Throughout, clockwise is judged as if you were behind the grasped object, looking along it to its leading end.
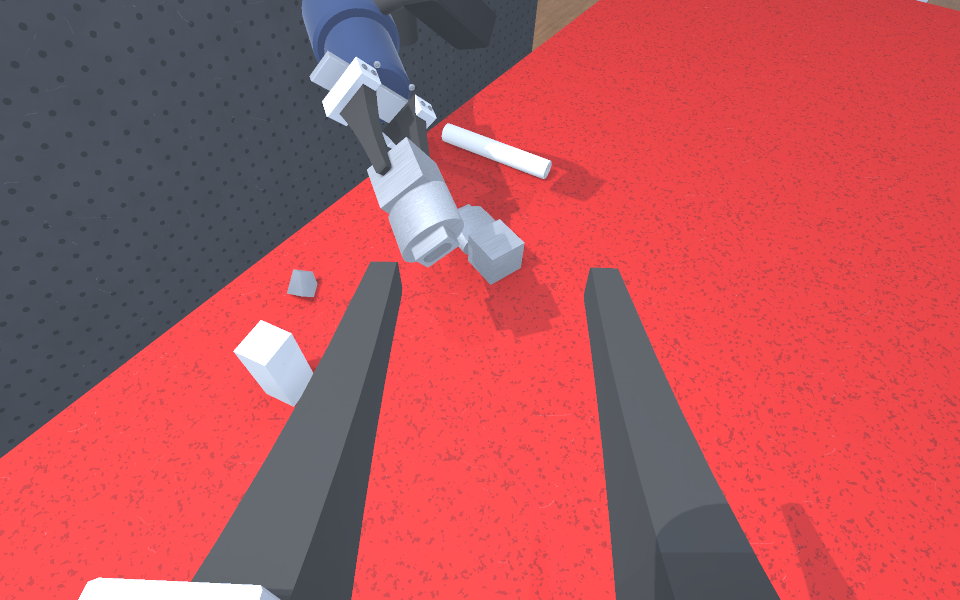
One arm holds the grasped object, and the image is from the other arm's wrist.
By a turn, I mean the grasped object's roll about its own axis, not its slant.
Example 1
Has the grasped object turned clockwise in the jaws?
No
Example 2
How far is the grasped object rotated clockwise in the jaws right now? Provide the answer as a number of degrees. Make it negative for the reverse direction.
-11
